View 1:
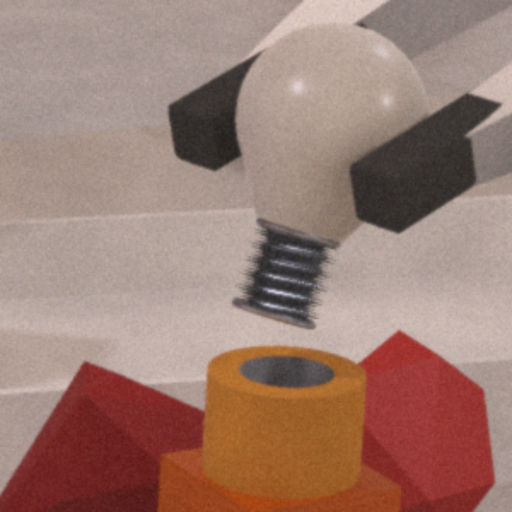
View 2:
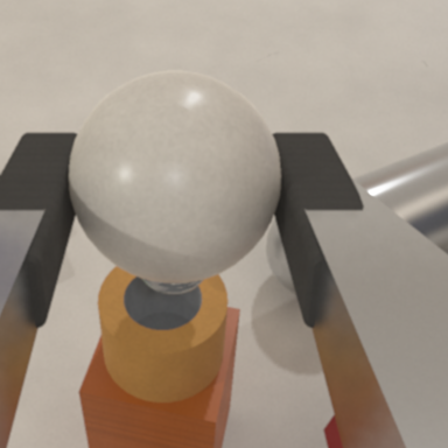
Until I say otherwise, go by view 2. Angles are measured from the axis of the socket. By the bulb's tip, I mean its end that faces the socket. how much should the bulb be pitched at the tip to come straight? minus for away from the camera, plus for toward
+20°

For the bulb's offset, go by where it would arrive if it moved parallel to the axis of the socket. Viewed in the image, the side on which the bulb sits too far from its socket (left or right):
Right

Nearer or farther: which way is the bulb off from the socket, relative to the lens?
Farther

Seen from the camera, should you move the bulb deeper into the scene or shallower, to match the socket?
Shallower
